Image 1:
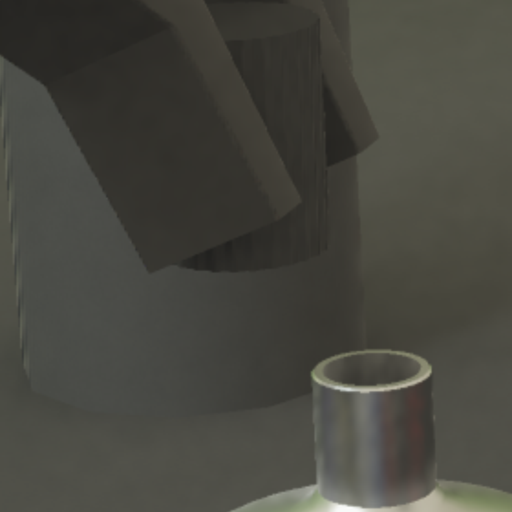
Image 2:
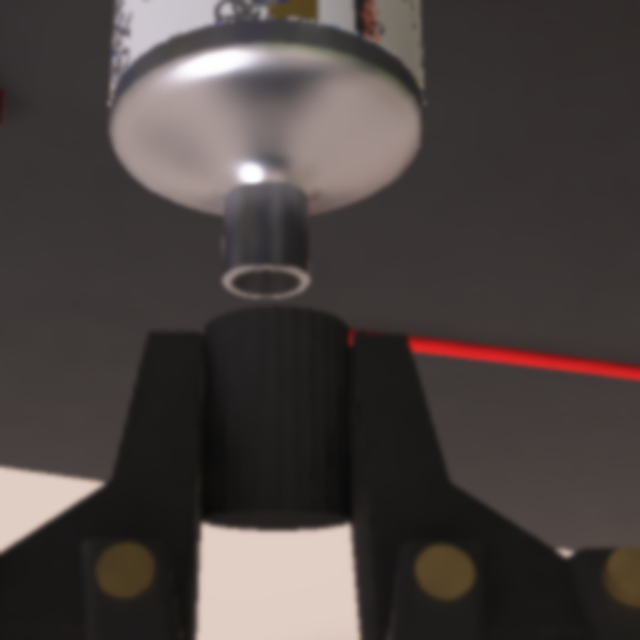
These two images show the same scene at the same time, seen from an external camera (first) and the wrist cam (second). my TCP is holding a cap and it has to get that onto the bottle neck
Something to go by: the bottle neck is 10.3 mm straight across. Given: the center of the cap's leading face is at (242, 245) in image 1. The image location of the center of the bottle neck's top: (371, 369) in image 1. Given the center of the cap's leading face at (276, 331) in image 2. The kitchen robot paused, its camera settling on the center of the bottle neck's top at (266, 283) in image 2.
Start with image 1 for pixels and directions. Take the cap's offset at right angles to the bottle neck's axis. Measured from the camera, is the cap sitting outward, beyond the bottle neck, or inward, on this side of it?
Outward

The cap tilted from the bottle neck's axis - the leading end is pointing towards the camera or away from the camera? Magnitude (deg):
0°

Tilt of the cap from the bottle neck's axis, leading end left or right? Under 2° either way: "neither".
neither
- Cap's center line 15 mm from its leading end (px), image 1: (233, 76)
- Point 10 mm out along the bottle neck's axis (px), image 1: (366, 257)
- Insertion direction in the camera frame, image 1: [0.04, 0.96, 0.27]
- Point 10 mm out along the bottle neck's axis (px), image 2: (266, 363)
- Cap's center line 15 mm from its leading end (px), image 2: (276, 473)
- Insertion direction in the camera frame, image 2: [0.01, -0.97, 0.26]
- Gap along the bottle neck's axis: 10.1 mm
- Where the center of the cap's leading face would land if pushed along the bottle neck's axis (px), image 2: (275, 241)
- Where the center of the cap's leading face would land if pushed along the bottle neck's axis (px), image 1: (249, 357)
